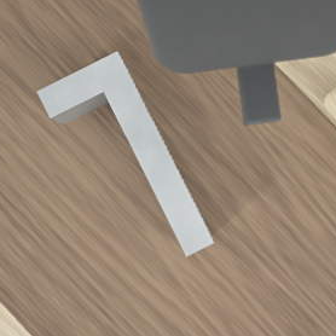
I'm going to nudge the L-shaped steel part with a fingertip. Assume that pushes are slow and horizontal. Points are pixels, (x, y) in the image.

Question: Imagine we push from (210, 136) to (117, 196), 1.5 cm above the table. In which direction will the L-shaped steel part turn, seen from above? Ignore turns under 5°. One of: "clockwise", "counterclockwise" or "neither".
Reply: clockwise
